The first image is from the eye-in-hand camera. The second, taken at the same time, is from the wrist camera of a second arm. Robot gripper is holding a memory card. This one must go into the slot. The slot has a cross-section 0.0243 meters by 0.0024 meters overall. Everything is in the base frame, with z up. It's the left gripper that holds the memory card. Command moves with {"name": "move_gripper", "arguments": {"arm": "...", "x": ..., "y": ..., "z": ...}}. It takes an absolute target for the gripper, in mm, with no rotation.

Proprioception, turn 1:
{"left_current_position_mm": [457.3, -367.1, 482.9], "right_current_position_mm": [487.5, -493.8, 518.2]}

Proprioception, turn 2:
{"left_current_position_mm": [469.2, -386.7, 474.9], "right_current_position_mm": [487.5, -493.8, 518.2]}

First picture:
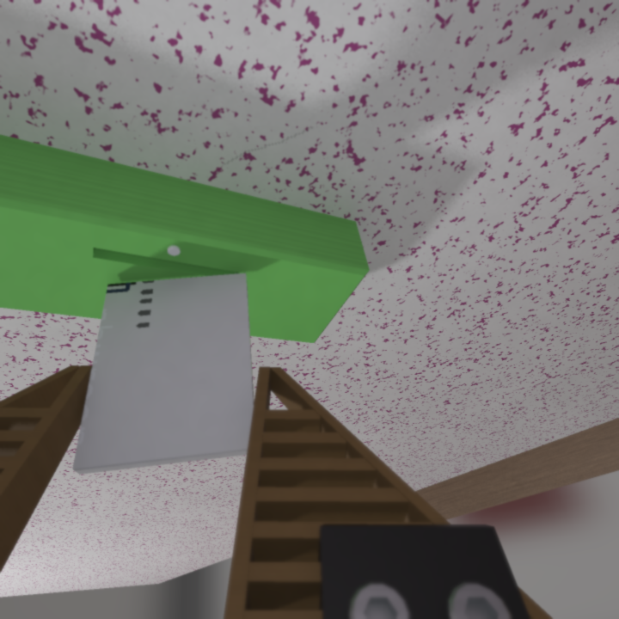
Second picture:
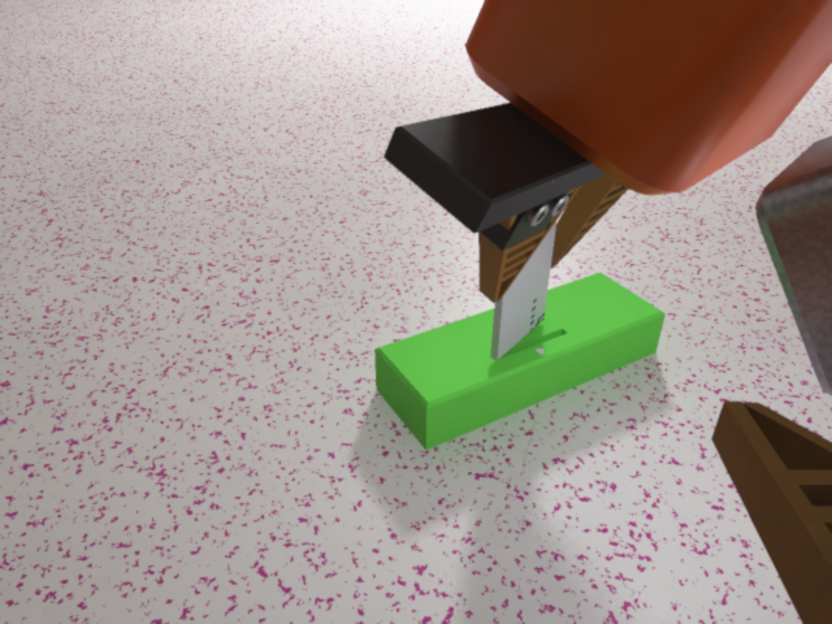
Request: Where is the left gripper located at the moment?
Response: [469.2, -386.7, 474.9]

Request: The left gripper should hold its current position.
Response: {"name": "move_gripper", "arguments": {"arm": "left", "x": 469.2, "y": -386.7, "z": 474.9}}
